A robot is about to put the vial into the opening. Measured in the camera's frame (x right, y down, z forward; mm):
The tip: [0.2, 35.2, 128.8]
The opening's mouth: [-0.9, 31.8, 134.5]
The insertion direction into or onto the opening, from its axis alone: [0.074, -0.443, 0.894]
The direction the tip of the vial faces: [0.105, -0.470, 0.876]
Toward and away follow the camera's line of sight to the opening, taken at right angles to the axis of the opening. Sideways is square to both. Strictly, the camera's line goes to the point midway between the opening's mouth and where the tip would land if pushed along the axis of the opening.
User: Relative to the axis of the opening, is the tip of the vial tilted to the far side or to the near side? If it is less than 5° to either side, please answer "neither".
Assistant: neither

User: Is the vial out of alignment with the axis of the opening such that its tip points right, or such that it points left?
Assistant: right

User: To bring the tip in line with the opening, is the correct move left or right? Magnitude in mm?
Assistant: 2 mm left

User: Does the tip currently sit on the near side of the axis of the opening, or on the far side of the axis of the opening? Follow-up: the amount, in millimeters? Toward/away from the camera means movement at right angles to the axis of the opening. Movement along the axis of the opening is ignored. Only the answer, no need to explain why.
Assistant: 0 mm
